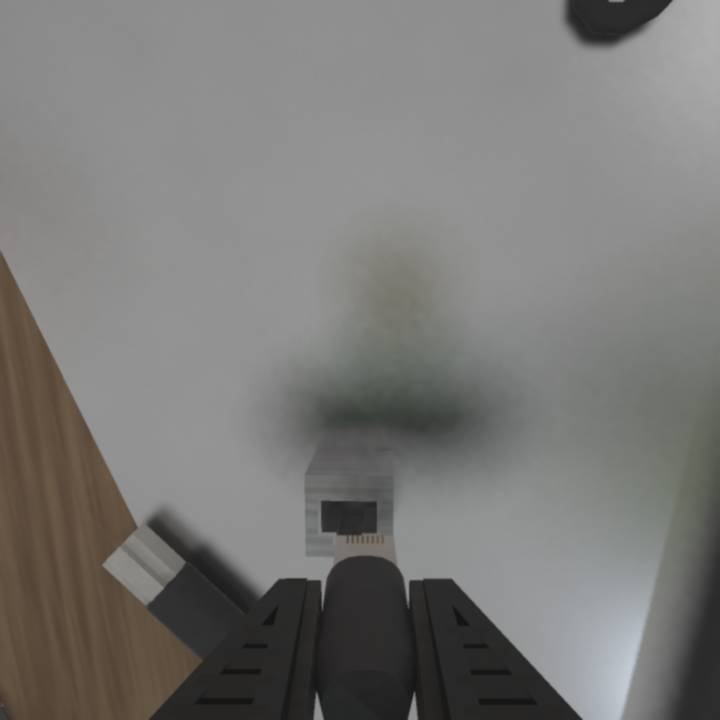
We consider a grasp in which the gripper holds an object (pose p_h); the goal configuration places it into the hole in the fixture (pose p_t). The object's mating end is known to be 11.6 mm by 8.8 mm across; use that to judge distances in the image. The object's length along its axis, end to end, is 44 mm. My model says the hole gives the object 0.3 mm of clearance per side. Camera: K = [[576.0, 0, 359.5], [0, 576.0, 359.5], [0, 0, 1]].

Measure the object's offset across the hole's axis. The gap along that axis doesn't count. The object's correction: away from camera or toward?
Toward the camera.
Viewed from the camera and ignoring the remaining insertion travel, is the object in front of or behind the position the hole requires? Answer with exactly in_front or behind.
behind
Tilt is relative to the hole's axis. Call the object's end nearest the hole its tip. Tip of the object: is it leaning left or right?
Left.
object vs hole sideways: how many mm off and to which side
4.4 mm, right
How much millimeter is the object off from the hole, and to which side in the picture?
4.4 mm to the right
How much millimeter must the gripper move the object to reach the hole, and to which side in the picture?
4.4 mm to the left
